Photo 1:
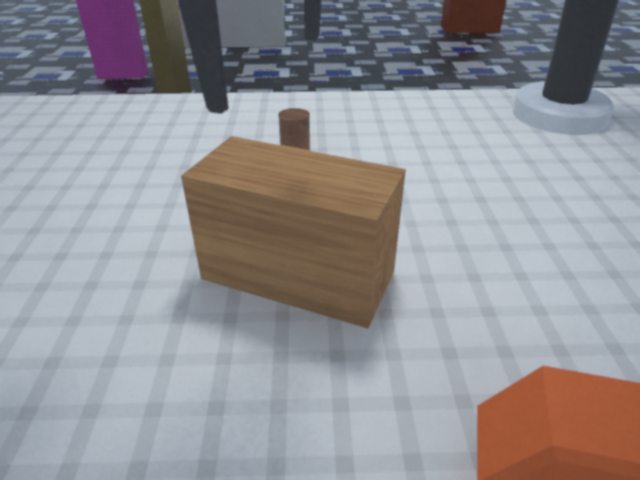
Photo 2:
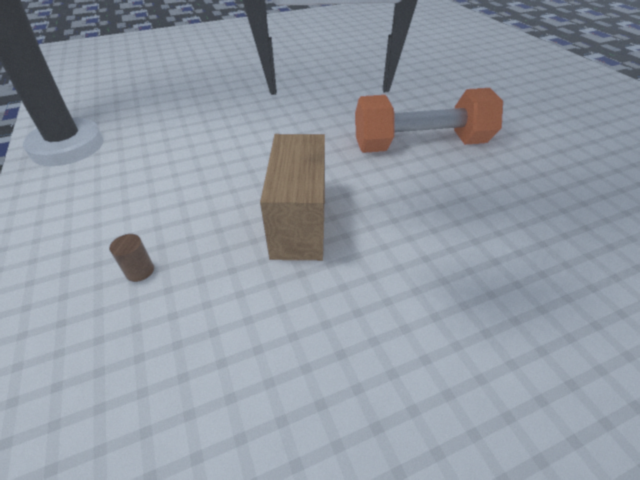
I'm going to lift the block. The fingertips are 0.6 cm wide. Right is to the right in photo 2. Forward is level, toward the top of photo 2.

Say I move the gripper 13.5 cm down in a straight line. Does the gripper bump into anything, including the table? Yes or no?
Yes
